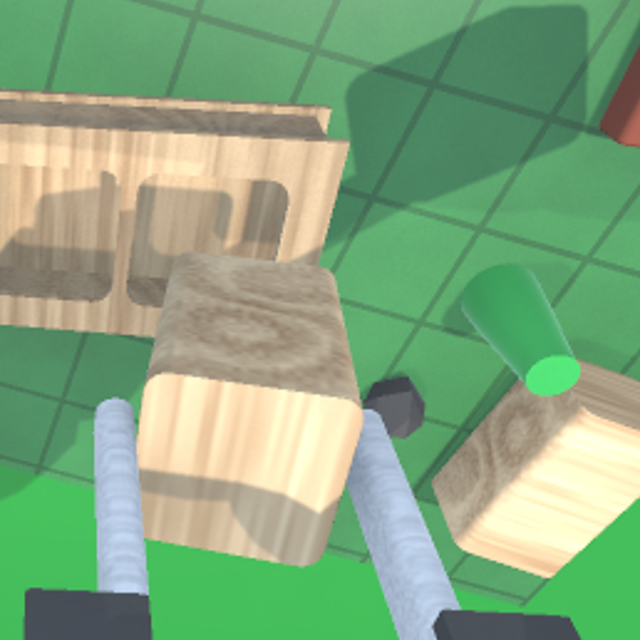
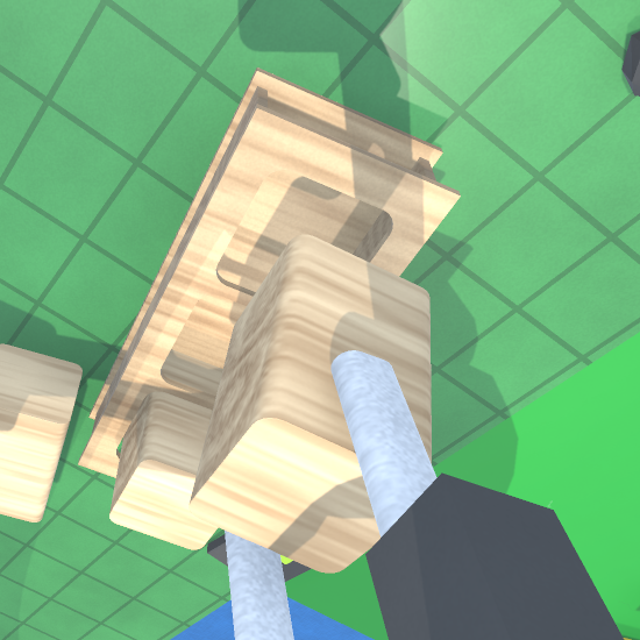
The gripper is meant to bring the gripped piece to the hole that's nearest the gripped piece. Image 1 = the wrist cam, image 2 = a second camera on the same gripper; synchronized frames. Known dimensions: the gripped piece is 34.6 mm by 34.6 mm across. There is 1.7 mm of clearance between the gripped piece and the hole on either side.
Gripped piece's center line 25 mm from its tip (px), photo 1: [239, 383]
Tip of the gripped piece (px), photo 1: [240, 331]
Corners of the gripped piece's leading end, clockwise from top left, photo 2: [297, 228], [437, 294], [349, 390], [227, 334]
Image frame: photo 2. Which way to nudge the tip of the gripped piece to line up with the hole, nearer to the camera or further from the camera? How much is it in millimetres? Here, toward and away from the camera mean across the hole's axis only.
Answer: Further, 4.8 mm
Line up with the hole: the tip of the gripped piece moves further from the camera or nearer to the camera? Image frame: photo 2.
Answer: Further
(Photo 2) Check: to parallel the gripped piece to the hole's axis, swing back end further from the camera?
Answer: No
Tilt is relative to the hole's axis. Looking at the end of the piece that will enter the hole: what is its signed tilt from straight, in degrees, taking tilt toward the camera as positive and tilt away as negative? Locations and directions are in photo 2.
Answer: 2°
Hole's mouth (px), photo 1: [203, 247]
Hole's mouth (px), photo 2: [300, 250]
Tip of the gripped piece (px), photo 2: [325, 316]
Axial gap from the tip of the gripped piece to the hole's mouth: 40.3 mm
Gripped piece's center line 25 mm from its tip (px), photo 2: [316, 387]
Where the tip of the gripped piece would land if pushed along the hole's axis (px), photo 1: [228, 252]
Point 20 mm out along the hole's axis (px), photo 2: [303, 289]
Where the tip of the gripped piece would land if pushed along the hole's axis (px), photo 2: [316, 231]
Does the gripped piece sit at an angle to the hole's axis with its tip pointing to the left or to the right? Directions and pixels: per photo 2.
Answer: Right
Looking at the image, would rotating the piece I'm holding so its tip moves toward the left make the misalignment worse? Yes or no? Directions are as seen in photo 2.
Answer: No
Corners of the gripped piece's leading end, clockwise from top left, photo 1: [174, 249], [339, 268], [303, 408], [154, 386]
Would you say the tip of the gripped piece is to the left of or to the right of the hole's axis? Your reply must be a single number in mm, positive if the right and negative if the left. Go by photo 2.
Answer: 4.6
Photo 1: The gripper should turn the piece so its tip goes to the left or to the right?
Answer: So the tip goes to the left.
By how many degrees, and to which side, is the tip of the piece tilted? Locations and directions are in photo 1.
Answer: 5° to the right
